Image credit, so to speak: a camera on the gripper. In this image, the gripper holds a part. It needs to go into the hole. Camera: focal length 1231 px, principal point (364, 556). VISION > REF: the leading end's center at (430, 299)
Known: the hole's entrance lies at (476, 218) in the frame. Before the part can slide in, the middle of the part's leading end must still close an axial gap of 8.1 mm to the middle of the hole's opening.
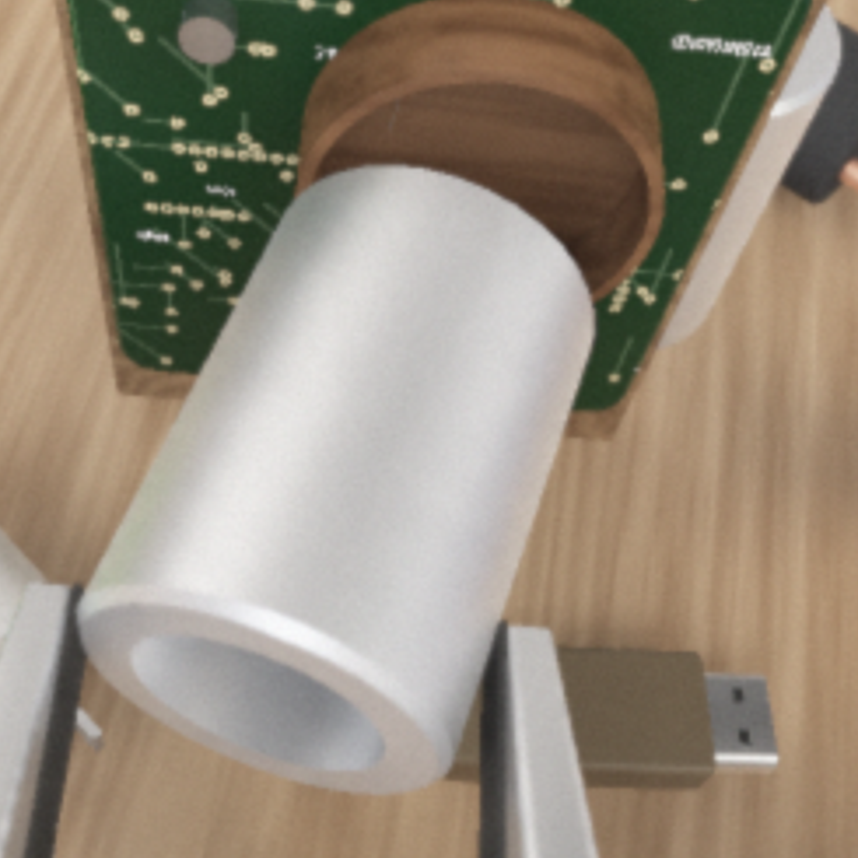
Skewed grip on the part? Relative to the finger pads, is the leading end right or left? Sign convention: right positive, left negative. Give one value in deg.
+16
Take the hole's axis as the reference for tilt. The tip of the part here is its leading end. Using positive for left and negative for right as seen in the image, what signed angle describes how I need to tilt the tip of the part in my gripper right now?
16°
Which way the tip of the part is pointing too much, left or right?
It points too much to the right.
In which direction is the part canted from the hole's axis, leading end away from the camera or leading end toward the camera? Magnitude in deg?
away, 3°
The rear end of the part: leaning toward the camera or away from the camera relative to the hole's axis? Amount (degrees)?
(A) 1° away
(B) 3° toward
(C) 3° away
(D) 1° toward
B
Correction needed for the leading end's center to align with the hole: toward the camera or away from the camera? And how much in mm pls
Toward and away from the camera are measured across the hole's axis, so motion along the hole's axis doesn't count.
toward, 4.8 mm
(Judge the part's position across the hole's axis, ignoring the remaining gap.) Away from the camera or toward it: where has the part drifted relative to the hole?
Away from it
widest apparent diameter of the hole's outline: 342 px
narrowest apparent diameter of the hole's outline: 242 px
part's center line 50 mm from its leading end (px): (273, 667)
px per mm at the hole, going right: 8.6
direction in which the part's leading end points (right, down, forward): [0.33, -0.82, 0.47]
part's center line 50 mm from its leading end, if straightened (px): (414, 701)
